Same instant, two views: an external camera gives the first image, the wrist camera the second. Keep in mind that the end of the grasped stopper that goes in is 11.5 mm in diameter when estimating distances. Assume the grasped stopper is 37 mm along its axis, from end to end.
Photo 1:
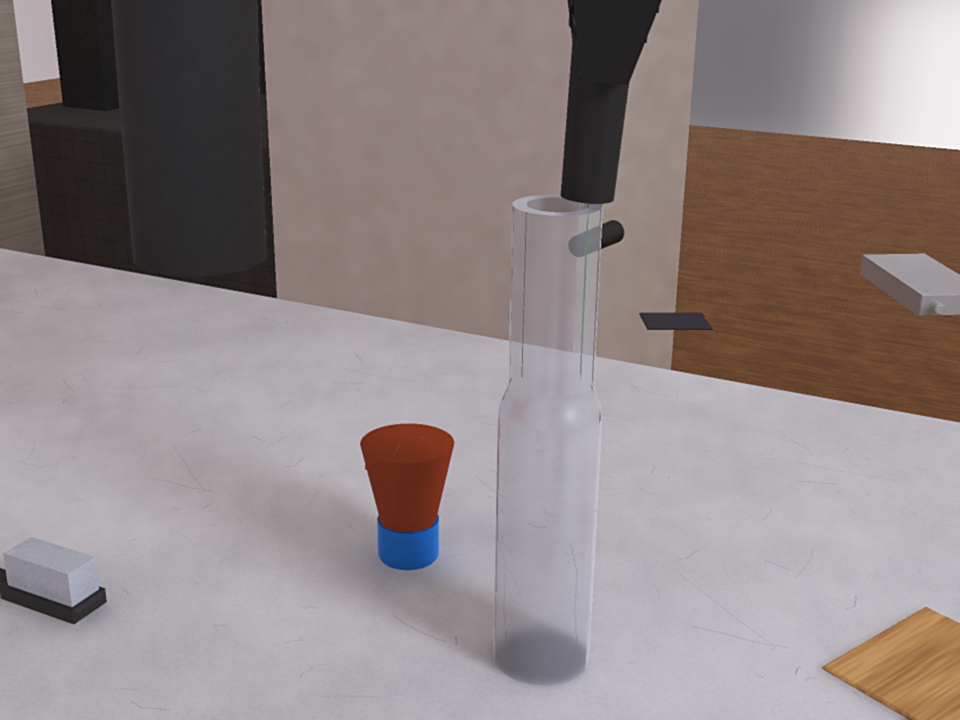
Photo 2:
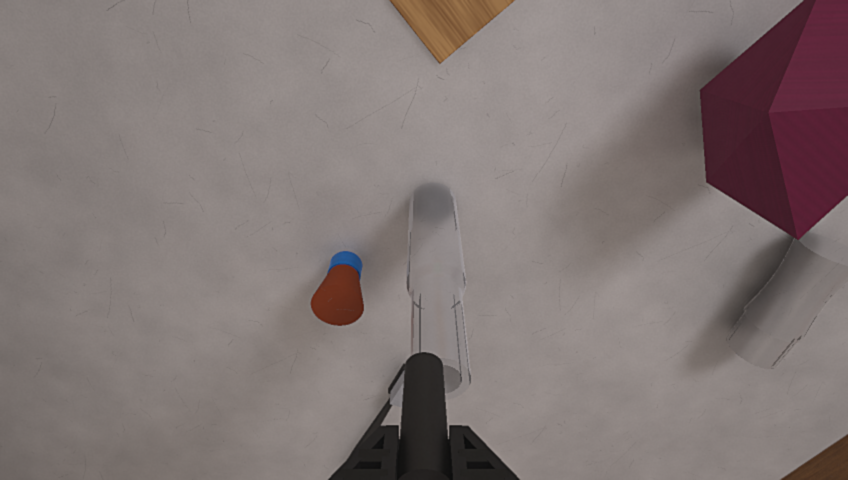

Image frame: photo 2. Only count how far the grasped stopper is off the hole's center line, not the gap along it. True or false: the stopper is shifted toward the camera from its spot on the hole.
True
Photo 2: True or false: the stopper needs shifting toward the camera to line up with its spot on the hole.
False
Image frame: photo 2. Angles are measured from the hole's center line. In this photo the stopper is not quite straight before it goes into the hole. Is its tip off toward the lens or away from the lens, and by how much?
Away from the lens, 3°
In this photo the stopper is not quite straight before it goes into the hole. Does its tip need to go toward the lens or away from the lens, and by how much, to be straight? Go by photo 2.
Toward the lens, 3°
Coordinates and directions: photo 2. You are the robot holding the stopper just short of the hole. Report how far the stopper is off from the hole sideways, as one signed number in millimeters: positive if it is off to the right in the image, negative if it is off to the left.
-4.6 mm
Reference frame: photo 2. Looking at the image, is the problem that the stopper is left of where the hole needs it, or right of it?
It's left of it.
